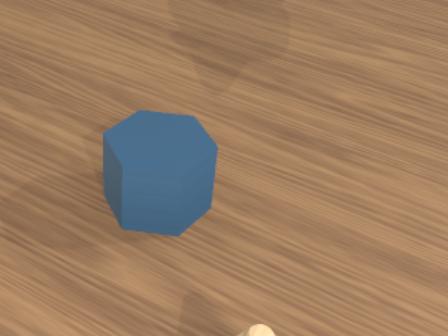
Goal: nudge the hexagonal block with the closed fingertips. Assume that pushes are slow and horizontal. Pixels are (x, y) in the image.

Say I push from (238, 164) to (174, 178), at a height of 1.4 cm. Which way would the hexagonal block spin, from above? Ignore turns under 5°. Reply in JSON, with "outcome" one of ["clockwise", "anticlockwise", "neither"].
{"outcome": "neither"}
